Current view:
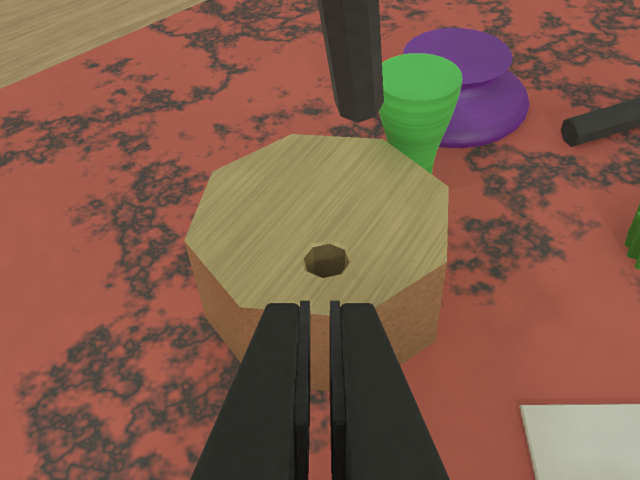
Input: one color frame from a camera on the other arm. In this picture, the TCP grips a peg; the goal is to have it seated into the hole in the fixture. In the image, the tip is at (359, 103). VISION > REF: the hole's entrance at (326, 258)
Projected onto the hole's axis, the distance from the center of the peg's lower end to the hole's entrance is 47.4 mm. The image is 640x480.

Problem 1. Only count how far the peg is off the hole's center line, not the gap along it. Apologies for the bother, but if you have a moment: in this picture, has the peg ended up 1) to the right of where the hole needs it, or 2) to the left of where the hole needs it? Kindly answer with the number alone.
1

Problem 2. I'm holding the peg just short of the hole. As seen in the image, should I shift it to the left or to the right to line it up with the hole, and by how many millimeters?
To the left, 12.3 mm

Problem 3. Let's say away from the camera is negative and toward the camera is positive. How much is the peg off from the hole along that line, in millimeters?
-22.2 mm

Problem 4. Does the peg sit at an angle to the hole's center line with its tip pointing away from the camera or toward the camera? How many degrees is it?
Away, 22°

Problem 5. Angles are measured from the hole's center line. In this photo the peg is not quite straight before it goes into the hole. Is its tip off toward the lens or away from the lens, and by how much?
Away from the lens, 22°
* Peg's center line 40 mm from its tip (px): (349, 15)
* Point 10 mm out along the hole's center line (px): (325, 238)
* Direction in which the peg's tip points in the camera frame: [0.12, 0.37, 0.92]
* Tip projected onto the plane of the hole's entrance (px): (359, 212)
